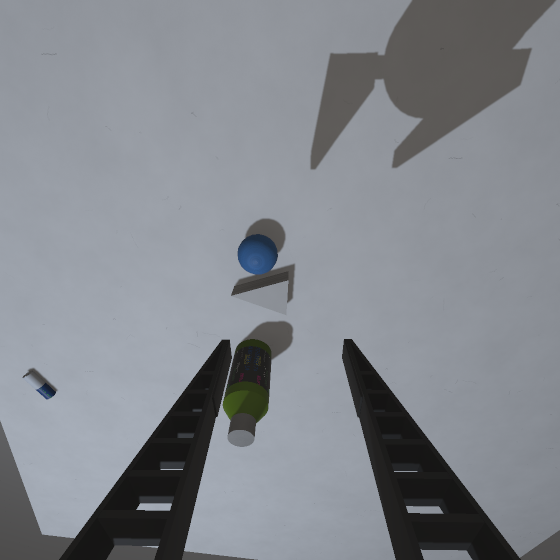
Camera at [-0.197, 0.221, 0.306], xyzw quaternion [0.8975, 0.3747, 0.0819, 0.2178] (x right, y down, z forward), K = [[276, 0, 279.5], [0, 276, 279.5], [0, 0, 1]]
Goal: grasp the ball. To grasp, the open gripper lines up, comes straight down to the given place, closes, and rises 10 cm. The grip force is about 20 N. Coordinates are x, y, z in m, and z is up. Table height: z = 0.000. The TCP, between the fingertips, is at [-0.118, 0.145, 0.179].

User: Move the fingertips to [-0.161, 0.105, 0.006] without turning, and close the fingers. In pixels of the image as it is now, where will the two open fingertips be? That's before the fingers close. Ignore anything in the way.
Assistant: [206, 246] and [263, 245]

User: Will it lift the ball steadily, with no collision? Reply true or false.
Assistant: false

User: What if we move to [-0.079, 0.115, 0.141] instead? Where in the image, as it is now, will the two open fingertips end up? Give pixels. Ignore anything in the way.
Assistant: [252, 364] and [335, 364]

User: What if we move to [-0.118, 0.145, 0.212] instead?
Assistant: [218, 394] and [355, 395]

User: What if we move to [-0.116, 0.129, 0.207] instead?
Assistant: [204, 404] and [331, 405]

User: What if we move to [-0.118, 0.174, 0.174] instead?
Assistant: [264, 316] and [380, 315]

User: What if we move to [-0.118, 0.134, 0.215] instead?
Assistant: [202, 411] and [338, 411]

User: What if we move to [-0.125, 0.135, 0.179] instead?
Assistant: [211, 351] and [321, 351]

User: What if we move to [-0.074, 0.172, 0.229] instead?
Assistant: [325, 447] and [475, 448]
